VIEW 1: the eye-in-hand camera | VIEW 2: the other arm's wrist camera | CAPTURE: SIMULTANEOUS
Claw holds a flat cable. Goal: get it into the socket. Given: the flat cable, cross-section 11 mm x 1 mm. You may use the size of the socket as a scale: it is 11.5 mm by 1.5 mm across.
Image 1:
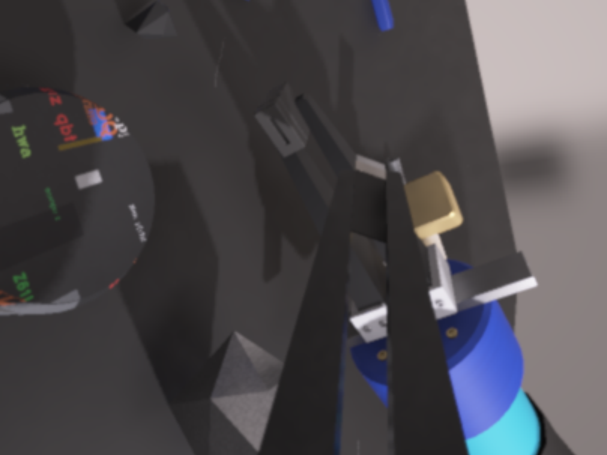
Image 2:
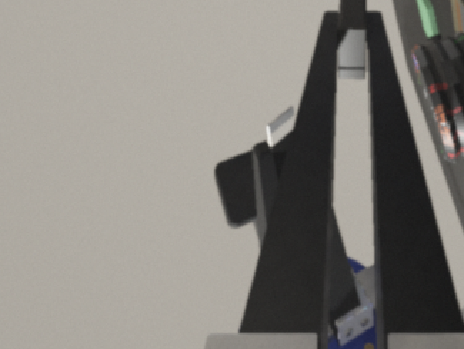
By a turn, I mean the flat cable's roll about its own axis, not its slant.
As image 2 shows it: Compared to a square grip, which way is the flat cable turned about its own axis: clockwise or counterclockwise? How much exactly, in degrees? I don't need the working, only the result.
counterclockwise, 21.5 degrees
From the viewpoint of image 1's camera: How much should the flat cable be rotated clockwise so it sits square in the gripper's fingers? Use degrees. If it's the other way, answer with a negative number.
-21.5
